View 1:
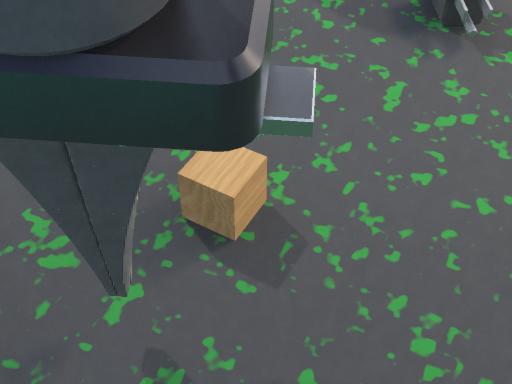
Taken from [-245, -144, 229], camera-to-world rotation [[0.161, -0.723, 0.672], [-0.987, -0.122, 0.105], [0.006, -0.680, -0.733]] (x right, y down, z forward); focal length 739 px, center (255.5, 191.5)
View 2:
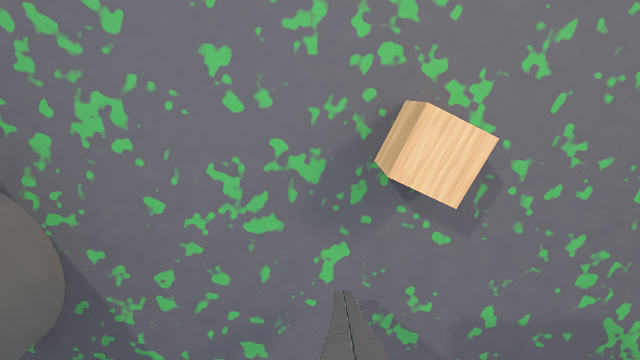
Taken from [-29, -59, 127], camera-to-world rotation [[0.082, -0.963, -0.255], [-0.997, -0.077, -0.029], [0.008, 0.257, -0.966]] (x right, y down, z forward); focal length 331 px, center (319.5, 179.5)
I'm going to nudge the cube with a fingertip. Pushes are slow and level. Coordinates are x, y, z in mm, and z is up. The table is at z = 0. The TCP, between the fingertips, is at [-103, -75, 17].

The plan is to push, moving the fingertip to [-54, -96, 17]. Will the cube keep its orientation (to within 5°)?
Yes
